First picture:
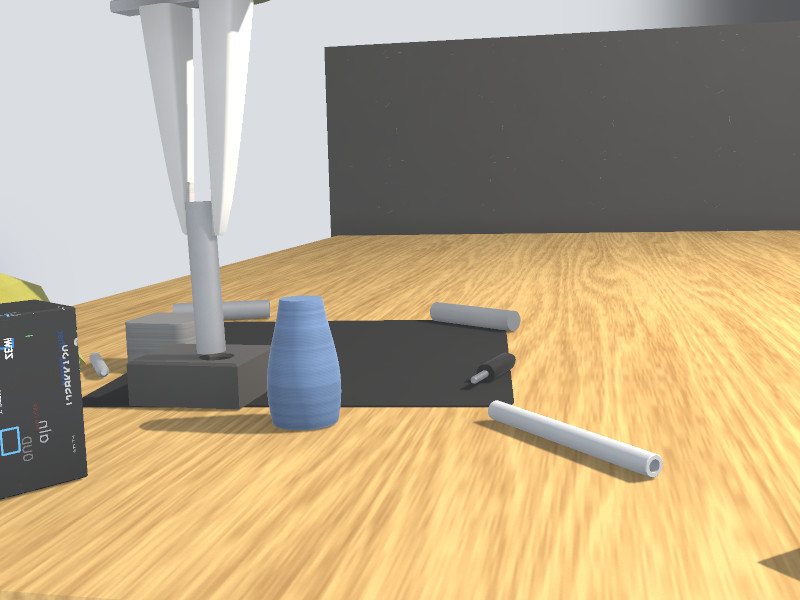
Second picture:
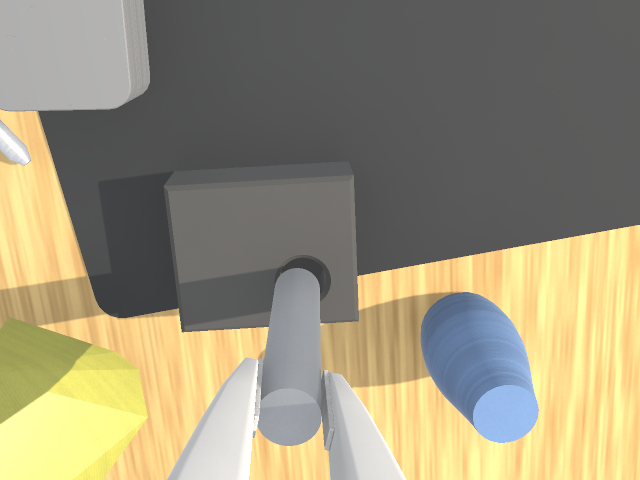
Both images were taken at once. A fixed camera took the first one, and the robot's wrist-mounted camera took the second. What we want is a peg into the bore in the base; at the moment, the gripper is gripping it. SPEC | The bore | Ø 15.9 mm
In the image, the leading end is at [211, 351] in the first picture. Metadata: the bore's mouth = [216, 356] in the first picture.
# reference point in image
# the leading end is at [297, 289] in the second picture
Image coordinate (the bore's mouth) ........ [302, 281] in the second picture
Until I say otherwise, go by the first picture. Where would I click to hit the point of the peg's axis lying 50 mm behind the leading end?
[203, 256]

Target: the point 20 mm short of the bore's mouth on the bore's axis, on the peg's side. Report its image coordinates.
[214, 319]

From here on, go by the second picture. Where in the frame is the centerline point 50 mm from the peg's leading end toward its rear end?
[292, 359]

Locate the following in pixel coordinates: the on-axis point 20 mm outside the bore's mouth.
[303, 305]

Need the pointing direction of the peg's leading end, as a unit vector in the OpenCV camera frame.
[-0.01, -0.30, 0.95]

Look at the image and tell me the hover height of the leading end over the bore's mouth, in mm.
3 mm

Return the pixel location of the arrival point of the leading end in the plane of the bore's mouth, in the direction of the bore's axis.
[297, 285]

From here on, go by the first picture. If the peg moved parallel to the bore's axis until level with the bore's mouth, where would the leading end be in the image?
[211, 357]

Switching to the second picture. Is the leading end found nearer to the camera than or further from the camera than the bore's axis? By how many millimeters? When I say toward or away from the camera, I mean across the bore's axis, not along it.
further, 2 mm

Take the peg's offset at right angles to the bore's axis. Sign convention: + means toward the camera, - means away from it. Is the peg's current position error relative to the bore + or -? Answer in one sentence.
The error is -.

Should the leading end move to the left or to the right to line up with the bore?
right

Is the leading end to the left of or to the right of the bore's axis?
left

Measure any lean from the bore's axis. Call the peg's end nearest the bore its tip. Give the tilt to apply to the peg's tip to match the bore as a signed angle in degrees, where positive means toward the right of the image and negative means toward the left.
-2°

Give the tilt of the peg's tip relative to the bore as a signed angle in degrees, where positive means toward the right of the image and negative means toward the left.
+2°

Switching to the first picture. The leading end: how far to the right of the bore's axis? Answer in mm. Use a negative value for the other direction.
-2
